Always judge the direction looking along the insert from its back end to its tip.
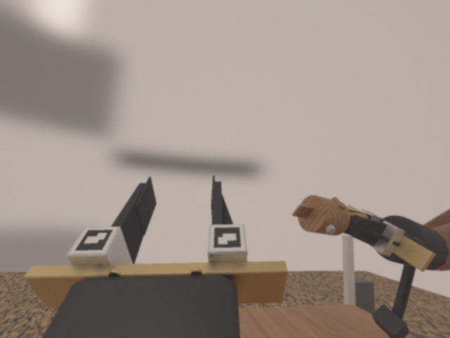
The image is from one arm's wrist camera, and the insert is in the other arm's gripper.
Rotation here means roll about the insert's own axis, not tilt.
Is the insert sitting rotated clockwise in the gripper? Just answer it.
No
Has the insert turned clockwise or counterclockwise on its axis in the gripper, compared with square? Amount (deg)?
Counterclockwise, 16 degrees
